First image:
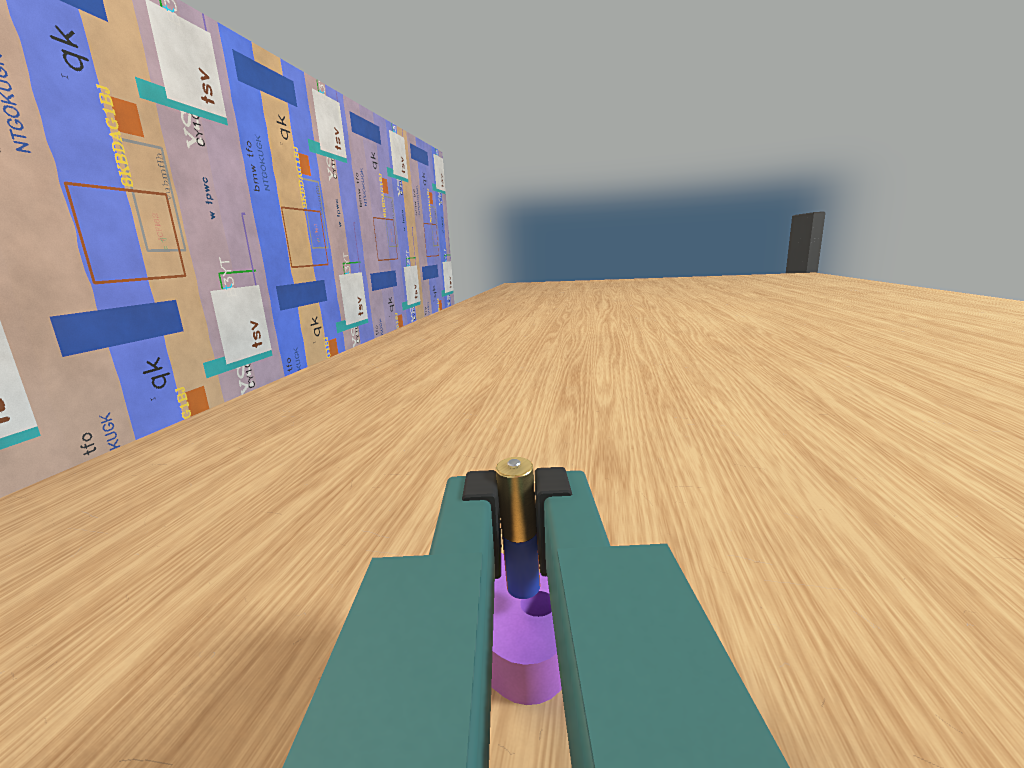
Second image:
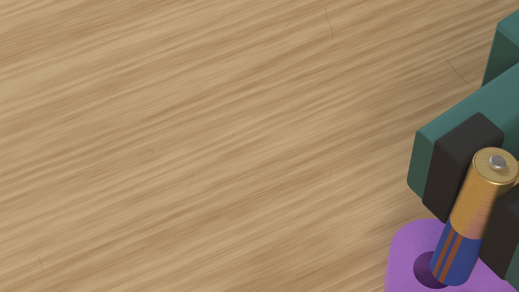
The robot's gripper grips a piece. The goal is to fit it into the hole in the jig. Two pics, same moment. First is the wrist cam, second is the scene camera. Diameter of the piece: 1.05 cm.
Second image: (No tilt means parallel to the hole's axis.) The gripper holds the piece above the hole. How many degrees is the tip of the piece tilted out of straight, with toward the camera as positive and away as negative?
+4.2°
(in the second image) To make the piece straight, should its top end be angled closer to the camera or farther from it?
It should be angled closer to the camera.
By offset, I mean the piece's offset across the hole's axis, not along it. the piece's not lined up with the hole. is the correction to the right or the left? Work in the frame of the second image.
to the left
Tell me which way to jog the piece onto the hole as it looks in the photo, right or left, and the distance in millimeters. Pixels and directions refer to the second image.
Left, 3.7 millimeters
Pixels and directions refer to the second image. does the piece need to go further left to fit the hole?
yes
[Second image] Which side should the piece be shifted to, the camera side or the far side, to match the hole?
The far side, 2.3 mm.
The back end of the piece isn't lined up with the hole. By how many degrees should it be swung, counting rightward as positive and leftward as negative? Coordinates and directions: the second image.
-4.3°
